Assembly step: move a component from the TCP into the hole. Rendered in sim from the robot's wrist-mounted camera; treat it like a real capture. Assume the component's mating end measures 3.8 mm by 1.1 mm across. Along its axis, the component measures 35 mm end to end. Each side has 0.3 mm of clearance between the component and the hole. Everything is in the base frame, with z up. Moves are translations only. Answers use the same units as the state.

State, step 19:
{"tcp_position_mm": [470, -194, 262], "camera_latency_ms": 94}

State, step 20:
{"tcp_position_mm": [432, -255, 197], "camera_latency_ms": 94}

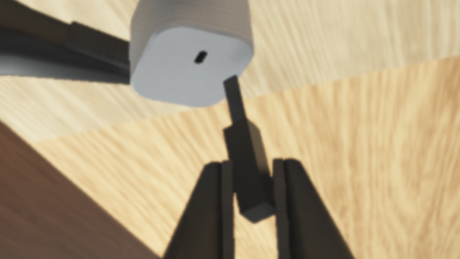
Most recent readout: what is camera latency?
94 ms
